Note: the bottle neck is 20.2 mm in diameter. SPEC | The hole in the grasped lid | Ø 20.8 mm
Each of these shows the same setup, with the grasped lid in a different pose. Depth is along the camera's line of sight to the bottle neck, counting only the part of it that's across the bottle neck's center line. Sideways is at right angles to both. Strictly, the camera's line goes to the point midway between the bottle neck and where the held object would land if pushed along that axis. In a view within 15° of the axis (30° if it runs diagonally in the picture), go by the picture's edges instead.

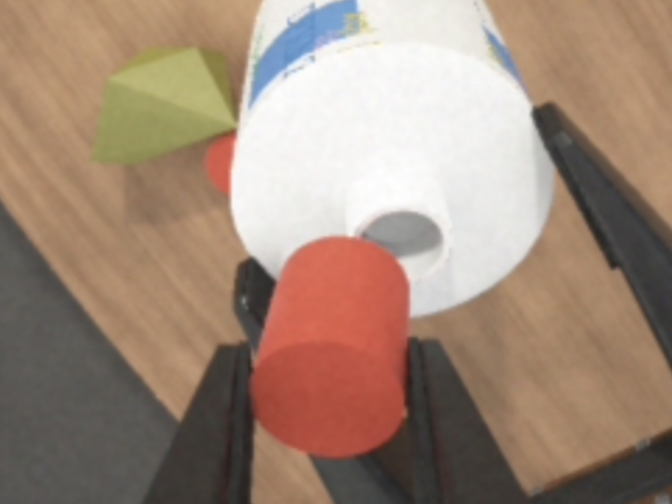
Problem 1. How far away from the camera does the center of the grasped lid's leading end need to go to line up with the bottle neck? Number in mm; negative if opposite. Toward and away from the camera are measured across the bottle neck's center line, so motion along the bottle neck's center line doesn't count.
-8
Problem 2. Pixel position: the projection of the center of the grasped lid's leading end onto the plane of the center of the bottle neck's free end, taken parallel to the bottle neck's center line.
[343, 283]
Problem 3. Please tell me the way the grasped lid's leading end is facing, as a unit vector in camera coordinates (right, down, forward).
[0.08, -0.42, 0.90]

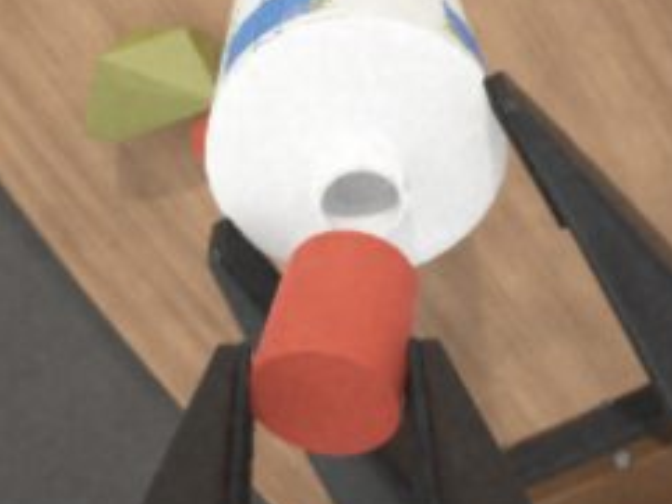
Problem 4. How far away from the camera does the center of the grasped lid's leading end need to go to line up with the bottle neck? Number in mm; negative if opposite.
-5
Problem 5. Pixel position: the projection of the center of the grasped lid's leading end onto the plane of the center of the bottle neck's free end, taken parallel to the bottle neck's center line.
[348, 223]
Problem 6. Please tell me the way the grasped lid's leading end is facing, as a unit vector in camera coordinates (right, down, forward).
[0.15, -0.51, 0.85]

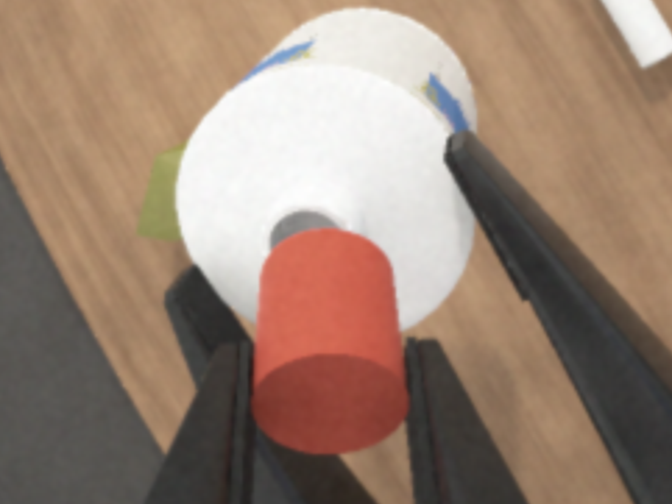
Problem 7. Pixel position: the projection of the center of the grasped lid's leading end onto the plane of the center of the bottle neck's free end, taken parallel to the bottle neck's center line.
[335, 256]
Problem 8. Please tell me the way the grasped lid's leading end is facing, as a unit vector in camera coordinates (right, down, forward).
[-0.04, -0.52, 0.85]

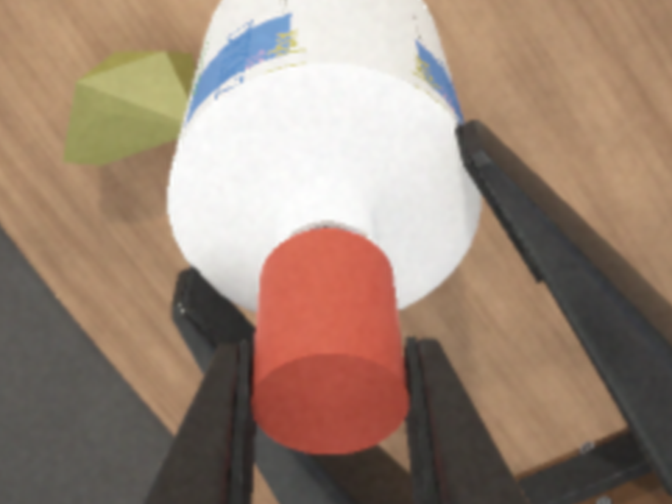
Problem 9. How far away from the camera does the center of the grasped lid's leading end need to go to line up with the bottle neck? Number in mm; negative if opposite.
0
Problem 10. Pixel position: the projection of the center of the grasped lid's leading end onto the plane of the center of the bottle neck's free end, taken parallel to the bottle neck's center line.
[326, 259]
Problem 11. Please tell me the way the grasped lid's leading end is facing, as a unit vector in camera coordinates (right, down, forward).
[-0.04, -0.52, 0.85]

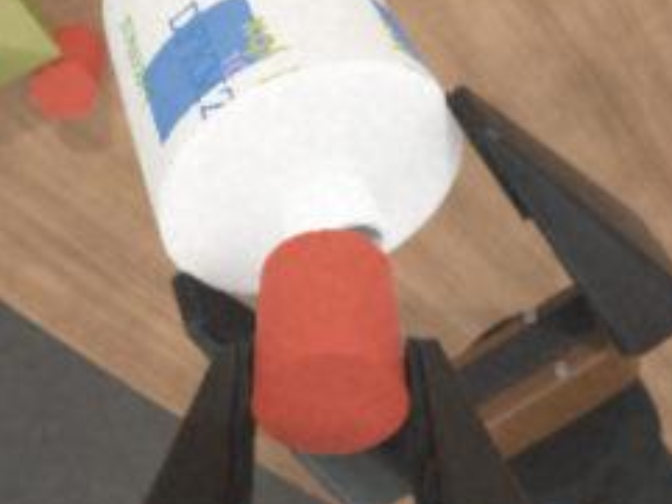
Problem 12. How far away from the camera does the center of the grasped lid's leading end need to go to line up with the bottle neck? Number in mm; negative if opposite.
3
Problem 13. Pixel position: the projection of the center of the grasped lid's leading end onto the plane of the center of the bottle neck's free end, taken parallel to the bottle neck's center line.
[316, 258]
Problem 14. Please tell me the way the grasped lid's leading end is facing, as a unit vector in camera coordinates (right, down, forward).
[-0.04, -0.52, 0.85]

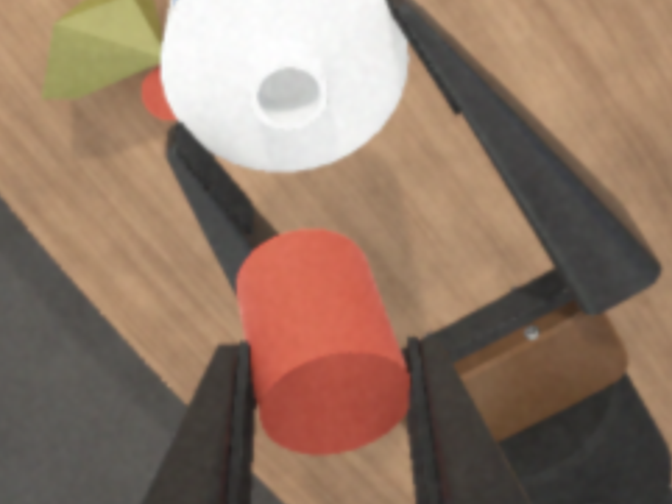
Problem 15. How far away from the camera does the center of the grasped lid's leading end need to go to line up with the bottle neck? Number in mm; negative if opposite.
-4
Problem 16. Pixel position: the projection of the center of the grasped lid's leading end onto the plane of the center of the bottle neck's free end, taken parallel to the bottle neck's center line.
[282, 109]
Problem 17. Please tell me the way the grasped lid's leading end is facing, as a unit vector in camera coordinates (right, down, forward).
[-0.22, -0.52, 0.83]

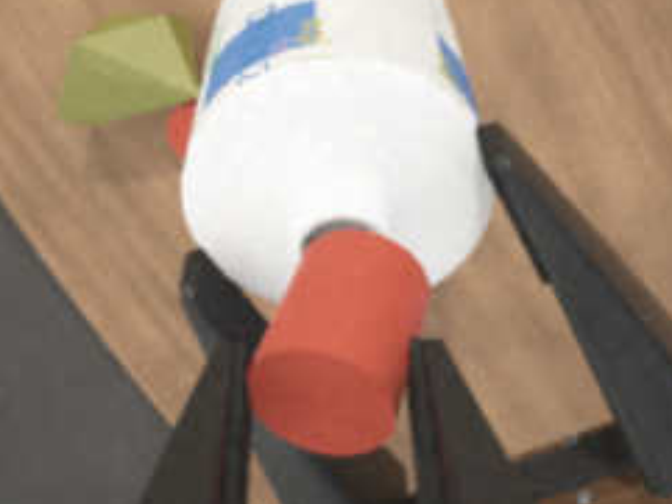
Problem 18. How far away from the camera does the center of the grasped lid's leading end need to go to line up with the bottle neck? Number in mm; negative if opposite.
0
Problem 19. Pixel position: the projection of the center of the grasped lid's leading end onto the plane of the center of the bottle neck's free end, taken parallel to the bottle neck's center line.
[362, 252]
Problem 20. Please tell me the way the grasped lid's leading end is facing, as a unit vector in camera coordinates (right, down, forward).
[0.24, -0.51, 0.83]

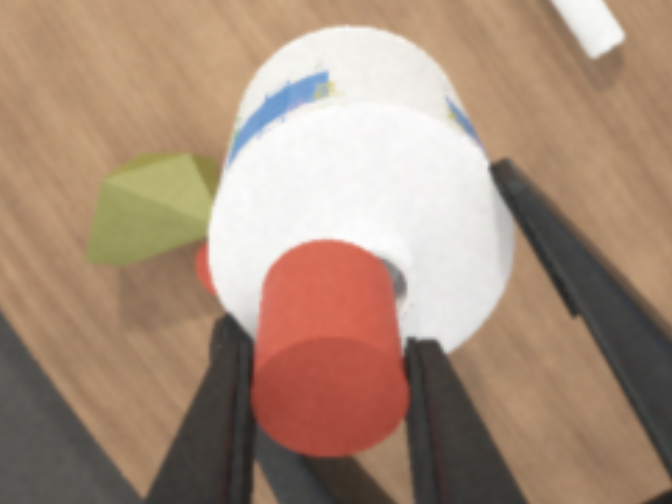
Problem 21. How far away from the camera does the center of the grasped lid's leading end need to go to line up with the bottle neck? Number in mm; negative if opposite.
3
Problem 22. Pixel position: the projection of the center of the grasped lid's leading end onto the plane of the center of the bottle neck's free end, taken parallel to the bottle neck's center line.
[327, 283]
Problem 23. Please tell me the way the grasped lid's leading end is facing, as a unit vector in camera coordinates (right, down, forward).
[-0.04, -0.38, 0.92]
